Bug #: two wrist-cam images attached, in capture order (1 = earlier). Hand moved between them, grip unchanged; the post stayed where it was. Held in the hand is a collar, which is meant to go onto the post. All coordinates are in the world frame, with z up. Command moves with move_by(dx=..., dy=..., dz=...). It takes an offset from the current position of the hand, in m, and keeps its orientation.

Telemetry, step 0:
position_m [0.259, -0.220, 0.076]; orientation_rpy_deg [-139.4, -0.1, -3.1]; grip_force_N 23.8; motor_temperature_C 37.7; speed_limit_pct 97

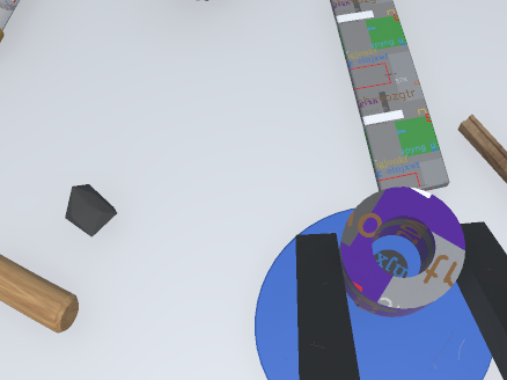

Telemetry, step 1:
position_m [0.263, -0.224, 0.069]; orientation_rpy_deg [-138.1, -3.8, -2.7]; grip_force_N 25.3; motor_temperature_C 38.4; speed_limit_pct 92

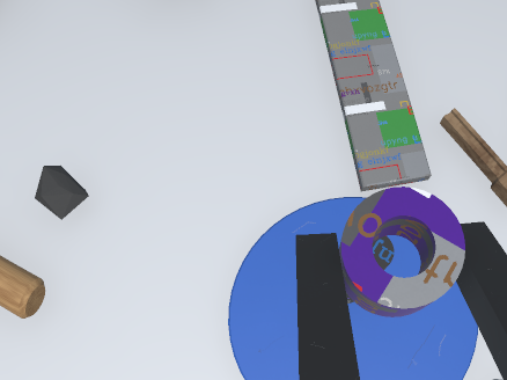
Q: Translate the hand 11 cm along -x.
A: move_by(dx=-0.110, dy=0.000, dz=0.000)
